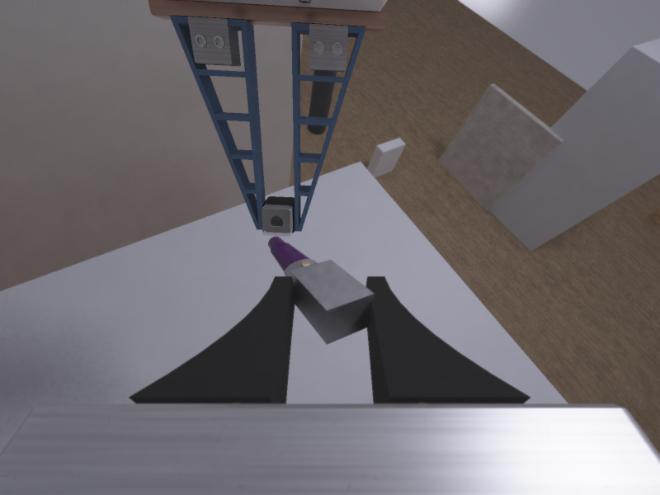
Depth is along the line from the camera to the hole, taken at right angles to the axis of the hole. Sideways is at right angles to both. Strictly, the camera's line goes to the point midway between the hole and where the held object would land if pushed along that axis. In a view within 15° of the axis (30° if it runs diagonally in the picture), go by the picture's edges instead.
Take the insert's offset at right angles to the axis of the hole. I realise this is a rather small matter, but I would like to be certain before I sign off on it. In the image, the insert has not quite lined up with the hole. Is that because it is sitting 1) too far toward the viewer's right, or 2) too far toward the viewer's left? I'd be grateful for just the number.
1
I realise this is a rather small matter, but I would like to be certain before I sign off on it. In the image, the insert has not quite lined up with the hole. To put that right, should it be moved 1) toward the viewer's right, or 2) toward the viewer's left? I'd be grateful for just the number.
2
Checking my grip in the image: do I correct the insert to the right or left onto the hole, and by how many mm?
Left, 4.2 mm
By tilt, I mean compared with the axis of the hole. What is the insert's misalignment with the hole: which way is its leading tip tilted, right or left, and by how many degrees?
Left, 27.1 degrees
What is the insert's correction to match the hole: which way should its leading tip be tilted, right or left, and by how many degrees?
Right, 27.1 degrees
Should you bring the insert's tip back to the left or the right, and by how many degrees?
The right, 27.1°
